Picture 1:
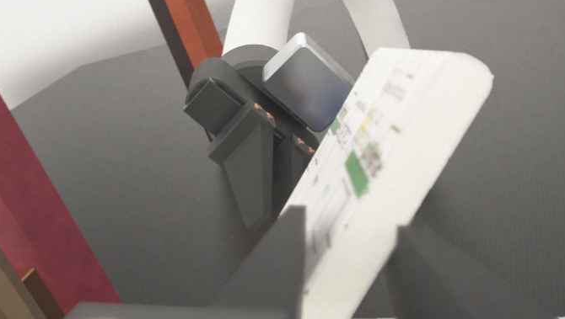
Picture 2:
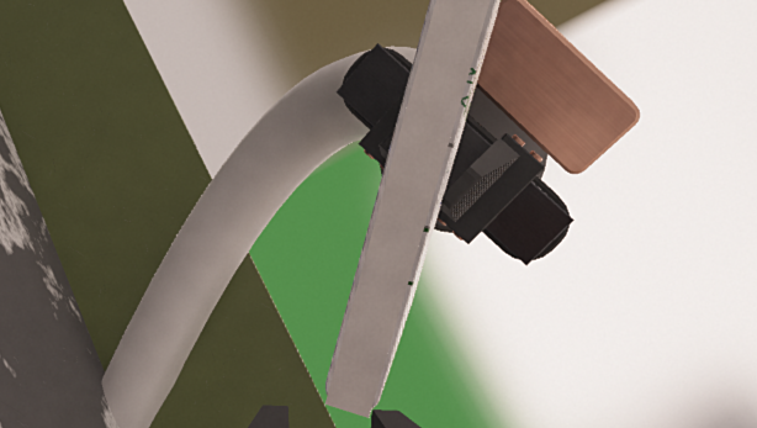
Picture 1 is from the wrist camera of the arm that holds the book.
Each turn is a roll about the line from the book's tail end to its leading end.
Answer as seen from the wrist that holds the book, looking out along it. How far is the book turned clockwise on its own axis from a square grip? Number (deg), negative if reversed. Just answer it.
+28

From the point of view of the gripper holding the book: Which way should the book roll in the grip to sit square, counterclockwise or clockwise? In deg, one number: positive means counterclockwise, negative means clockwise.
+28

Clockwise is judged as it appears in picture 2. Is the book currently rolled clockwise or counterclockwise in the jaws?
Counterclockwise

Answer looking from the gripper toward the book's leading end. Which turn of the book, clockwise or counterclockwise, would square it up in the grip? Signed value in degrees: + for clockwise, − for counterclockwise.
-28
